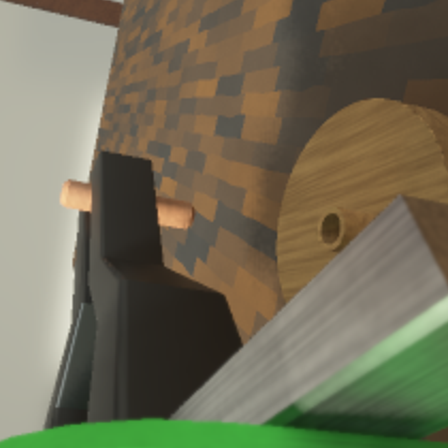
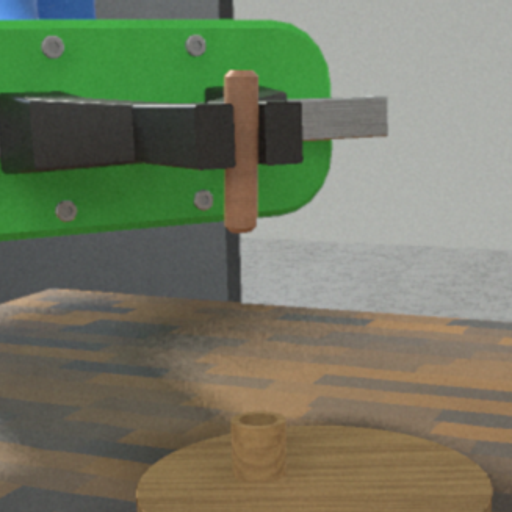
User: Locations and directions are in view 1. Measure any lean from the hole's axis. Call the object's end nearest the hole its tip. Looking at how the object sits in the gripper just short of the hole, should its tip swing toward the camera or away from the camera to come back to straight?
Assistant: Its tip should swing 2° away from the camera.
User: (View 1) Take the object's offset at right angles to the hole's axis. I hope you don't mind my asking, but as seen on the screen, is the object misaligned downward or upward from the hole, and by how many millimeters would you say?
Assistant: Downward, 2.8 mm
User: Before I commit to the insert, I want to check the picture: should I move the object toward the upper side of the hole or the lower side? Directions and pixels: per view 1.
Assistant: Move it toward the upper side in the picture.
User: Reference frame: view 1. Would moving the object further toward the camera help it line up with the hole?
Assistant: No
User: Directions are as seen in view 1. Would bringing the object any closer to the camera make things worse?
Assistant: Yes
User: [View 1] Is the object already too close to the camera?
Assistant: Yes
